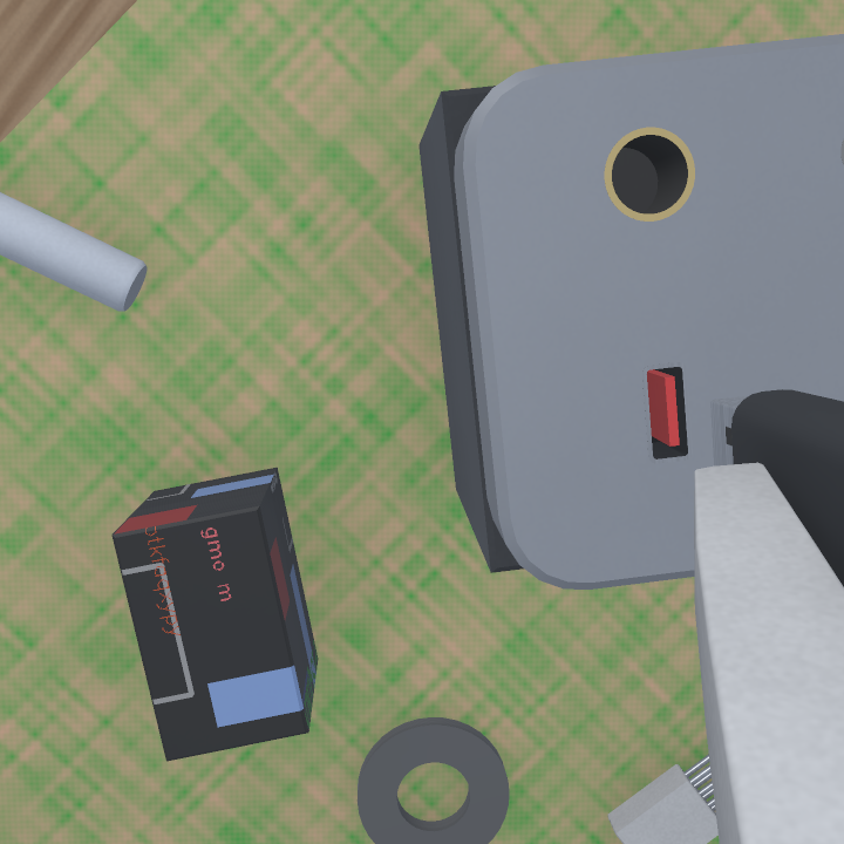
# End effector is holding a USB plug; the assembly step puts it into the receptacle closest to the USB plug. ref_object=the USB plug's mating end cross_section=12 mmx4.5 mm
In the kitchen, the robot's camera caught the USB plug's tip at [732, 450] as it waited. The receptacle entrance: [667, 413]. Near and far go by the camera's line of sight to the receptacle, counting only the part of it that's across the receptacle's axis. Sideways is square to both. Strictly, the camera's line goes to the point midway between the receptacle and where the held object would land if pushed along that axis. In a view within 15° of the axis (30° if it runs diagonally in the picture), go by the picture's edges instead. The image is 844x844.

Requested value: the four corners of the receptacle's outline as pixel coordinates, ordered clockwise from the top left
[646, 370], [682, 366], [688, 455], [653, 459]
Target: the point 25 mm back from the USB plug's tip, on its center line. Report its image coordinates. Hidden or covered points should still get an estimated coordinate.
[831, 492]
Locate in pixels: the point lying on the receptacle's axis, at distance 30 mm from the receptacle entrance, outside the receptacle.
[749, 450]
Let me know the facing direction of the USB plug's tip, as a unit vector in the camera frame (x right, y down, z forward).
[-0.05, -0.13, 0.99]
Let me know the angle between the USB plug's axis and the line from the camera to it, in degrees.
22°
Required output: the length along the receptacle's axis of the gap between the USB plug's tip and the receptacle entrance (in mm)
24.7 mm
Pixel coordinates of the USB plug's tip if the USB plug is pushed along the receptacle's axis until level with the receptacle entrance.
[667, 419]
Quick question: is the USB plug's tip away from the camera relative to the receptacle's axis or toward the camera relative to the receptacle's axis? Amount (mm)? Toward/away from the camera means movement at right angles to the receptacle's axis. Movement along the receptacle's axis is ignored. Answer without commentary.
Away, 0.4 mm
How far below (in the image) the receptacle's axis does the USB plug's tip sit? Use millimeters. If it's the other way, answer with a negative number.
0.7
